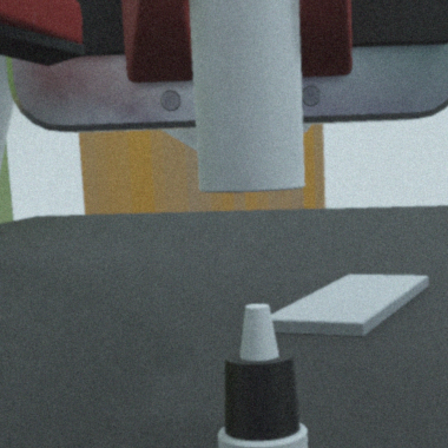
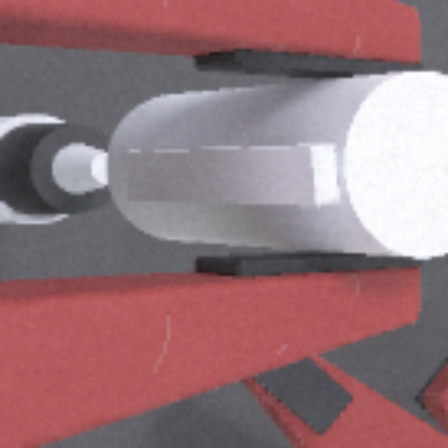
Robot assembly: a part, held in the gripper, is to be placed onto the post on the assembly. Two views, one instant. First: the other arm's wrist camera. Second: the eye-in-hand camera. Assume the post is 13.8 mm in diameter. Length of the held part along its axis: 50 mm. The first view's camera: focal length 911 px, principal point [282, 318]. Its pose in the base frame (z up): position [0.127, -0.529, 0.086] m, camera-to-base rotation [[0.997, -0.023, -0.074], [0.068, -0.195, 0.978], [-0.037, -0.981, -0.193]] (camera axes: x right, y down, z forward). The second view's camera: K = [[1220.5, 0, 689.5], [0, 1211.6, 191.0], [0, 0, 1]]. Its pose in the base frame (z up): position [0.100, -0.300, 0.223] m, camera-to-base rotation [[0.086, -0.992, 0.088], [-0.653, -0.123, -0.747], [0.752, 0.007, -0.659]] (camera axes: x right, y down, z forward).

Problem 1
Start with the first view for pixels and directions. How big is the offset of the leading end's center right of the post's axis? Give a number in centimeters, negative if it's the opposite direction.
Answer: 0.00
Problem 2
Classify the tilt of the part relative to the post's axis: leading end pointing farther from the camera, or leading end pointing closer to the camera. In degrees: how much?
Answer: 0.0°
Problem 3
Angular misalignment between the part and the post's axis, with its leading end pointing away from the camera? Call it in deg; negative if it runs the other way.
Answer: 0.0
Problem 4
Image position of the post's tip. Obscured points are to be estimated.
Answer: [257, 306]
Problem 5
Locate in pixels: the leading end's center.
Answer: [252, 189]
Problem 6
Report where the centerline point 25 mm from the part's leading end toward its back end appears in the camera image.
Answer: [245, 38]
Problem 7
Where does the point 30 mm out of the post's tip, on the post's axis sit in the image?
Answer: [249, 132]
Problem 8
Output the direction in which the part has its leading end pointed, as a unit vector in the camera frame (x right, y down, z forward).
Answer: [0.04, 0.98, 0.19]
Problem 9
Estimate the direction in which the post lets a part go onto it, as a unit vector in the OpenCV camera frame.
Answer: [0.04, 0.98, 0.19]
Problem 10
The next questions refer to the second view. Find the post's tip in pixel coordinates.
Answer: [106, 168]
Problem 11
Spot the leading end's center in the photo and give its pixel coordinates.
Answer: [179, 167]
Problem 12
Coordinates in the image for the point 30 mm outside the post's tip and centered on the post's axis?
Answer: [218, 167]
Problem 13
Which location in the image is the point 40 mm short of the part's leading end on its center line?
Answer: [367, 165]
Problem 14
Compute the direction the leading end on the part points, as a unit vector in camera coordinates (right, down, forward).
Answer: [-0.75, -0.01, 0.66]
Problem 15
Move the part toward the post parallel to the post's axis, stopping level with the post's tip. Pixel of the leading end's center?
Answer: [106, 168]
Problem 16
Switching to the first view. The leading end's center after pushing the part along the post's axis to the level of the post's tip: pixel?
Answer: [257, 306]
